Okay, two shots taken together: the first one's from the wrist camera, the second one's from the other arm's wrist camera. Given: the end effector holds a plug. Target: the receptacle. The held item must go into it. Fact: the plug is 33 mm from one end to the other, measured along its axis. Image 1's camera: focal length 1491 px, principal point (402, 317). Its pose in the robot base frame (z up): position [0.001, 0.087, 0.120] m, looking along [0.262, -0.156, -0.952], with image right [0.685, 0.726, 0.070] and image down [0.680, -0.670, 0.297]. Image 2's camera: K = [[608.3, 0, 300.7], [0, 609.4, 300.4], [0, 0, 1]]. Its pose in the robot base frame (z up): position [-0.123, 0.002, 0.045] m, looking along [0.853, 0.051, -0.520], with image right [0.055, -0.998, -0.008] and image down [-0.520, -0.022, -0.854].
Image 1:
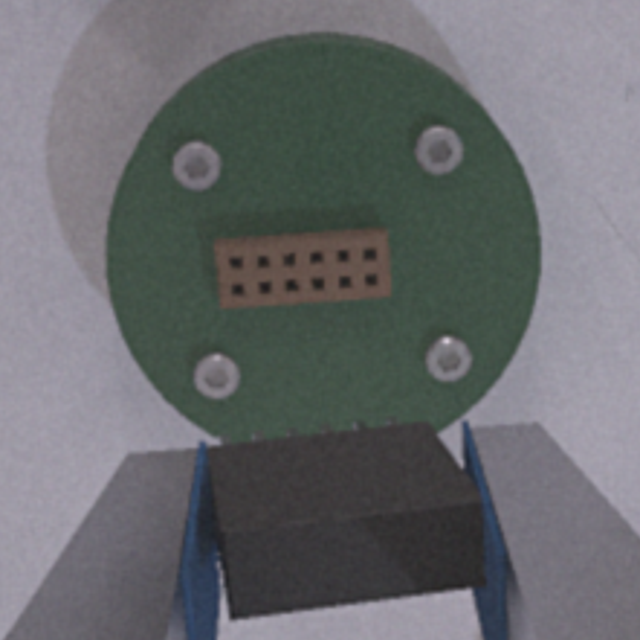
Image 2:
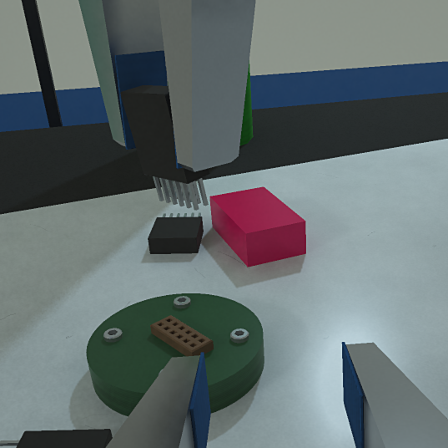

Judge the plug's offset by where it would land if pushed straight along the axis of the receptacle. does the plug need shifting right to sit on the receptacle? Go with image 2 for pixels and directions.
no
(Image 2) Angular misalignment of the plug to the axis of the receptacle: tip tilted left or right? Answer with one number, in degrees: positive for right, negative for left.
8
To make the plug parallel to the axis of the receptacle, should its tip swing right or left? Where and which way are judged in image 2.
Left
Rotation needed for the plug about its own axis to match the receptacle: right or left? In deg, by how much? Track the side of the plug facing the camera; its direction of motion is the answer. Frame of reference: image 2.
0°
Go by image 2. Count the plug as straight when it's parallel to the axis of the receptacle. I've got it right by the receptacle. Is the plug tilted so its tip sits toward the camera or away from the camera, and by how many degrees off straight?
Tip toward the camera, 3°
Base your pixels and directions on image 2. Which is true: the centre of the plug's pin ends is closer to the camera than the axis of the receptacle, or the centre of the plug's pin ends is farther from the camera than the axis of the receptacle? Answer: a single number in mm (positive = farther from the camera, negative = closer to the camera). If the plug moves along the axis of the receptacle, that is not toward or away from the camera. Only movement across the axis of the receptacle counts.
4
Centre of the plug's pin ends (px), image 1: (310, 446)
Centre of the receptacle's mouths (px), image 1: (303, 272)
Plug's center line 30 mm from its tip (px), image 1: (353, 547)
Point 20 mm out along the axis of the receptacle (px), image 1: (305, 318)
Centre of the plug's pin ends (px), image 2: (183, 202)
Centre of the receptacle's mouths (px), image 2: (180, 332)
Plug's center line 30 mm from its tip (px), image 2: (156, 100)
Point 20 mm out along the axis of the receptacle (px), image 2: (173, 278)
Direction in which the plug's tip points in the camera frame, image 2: [0.15, 0.85, 0.50]
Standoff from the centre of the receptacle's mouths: 43 mm
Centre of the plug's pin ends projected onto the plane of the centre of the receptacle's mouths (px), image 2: (197, 323)
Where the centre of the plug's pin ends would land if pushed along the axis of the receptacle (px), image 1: (306, 321)
